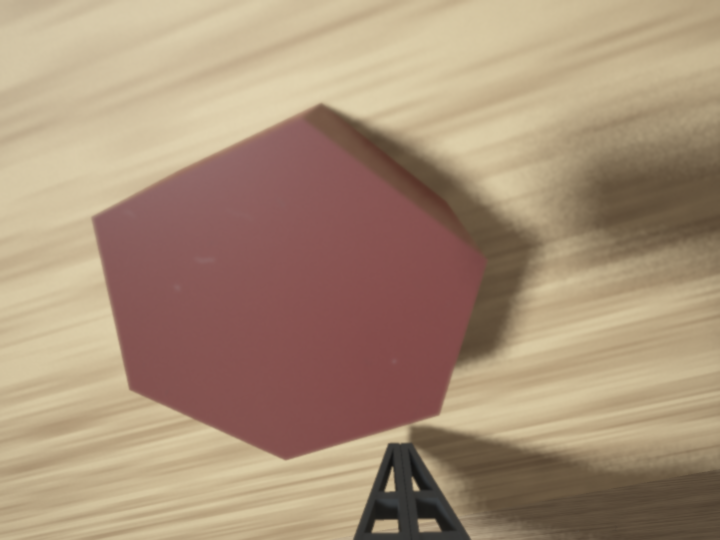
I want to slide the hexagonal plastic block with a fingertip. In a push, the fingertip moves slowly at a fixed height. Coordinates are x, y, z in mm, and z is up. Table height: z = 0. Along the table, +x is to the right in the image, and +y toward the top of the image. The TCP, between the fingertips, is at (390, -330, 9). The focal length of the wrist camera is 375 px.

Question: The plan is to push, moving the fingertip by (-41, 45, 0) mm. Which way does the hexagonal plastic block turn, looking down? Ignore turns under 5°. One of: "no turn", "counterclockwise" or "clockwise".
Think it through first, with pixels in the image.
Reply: The push goes from (399, 452) to (241, 331).
In the image, it goes mostly left.
The center of mass is at (302, 286). Projected to the push's height, it's at (306, 272).
The push's line passes below the center of mass.
Pushing left, below the center of mass, turns it clockwise.
Answer: clockwise
